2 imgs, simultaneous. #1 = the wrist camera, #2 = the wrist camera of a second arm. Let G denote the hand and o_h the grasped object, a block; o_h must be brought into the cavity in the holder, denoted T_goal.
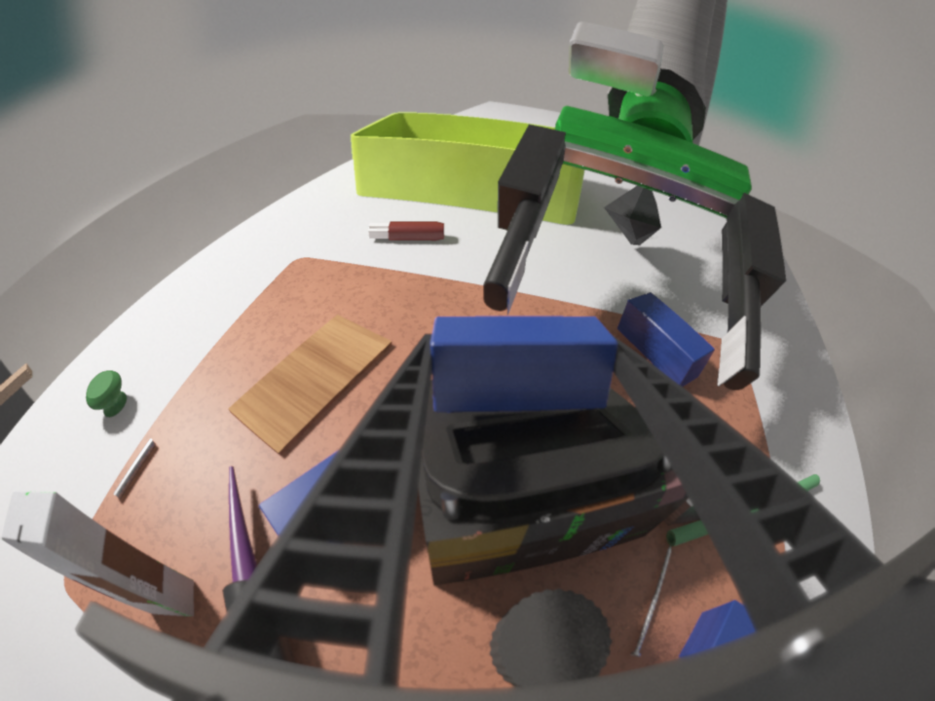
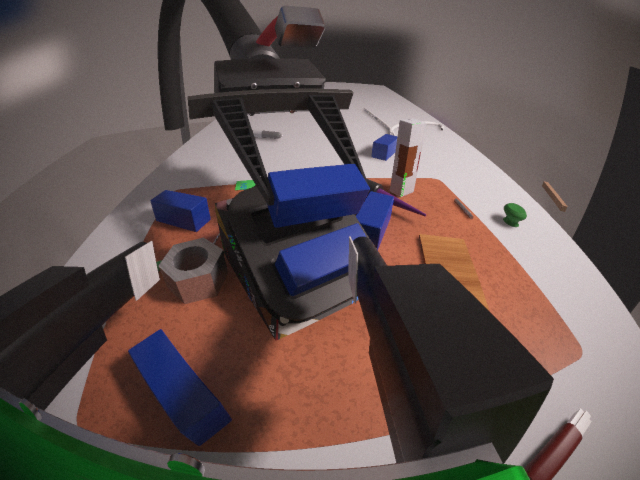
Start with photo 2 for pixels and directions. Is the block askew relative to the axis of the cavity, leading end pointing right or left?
Right

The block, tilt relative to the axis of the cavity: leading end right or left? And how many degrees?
6 degrees right

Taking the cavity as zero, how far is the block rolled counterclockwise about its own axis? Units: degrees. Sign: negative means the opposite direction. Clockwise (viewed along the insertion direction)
-10

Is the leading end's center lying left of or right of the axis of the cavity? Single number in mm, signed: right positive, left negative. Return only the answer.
7

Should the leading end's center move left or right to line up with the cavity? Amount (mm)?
7 mm left

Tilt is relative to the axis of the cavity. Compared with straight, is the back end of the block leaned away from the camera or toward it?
Away from the camera

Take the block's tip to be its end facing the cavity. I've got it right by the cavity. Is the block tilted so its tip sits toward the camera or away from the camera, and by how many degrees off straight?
Tip toward the camera, 4°
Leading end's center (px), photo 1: (518, 393)
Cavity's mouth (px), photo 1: (538, 431)
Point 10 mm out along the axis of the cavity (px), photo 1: (539, 403)
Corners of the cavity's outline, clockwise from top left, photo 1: (451, 426), (595, 405), (627, 433), (463, 462)
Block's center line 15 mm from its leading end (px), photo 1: (521, 351)
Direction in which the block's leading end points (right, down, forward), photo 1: [0.00, 0.91, 0.42]
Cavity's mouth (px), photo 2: (297, 214)
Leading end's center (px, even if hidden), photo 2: (313, 206)
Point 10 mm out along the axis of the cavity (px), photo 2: (300, 205)
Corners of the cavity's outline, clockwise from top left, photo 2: (250, 212), (324, 190), (340, 217), (265, 243)
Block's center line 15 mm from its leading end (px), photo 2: (317, 189)
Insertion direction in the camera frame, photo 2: [-0.28, 0.46, 0.84]
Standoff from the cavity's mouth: 13 mm
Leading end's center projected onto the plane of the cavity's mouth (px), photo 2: (307, 217)
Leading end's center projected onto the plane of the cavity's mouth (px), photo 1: (518, 427)

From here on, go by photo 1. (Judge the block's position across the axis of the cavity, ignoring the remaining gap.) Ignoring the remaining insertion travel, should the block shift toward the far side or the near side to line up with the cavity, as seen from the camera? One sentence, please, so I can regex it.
It should shift toward the near side.

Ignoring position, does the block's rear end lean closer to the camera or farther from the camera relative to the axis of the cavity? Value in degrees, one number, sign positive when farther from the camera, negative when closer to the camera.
-7

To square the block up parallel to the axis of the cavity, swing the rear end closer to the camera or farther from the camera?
Farther
